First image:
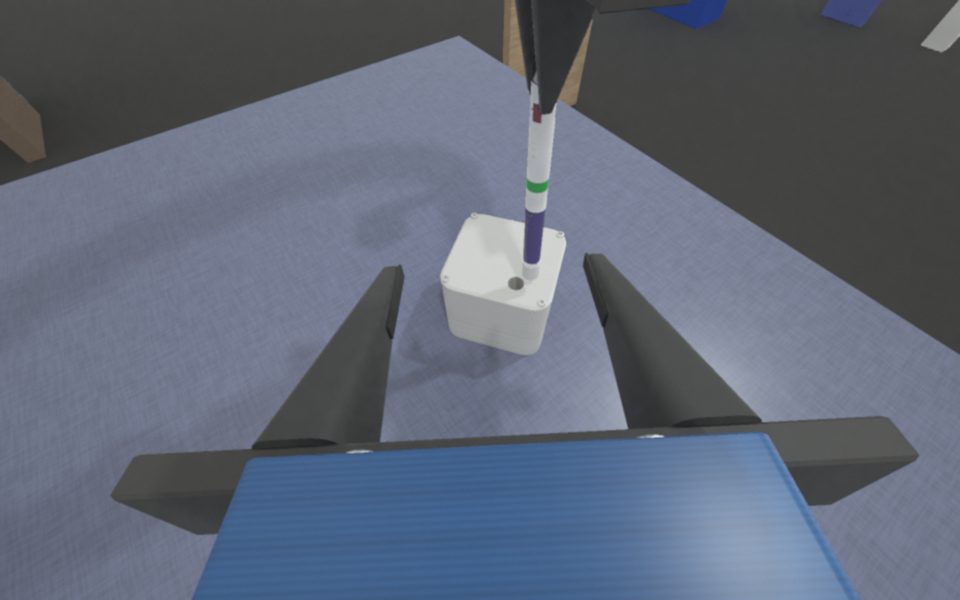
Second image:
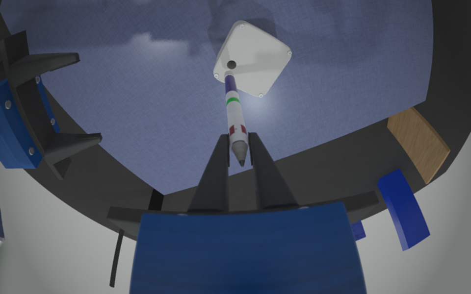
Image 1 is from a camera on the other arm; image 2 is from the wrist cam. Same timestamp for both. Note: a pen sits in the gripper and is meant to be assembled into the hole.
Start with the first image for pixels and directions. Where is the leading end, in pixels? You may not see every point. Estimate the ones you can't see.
(530, 274)

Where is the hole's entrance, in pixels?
(515, 283)

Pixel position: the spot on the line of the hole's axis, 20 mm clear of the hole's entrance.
(518, 263)

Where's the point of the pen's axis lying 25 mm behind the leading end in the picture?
(532, 245)

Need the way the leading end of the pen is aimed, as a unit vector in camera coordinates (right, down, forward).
[0.04, 0.60, 0.80]

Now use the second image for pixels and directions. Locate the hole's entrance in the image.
(231, 64)

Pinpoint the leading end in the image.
(228, 74)

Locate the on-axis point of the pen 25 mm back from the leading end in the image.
(230, 83)

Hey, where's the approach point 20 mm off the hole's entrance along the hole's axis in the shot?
(231, 70)

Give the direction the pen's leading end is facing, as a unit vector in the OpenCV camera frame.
[-0.08, -0.69, 0.72]

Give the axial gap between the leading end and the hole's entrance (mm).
11.1

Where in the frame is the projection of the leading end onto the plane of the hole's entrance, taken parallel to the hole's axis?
(228, 71)

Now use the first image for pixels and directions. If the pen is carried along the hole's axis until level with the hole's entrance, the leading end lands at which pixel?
(528, 285)

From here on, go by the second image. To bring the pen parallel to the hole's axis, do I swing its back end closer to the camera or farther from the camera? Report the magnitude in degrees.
2 deg farther

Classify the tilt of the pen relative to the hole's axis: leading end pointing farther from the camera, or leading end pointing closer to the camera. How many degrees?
2 deg farther

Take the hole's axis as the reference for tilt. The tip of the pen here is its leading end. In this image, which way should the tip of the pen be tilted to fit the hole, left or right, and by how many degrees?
Right, 3 degrees

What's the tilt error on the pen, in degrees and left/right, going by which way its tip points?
3° left

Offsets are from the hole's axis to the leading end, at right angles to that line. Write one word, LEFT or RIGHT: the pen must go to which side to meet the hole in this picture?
RIGHT

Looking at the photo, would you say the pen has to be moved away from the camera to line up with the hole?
No

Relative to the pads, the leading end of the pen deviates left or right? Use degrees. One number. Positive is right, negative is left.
-3
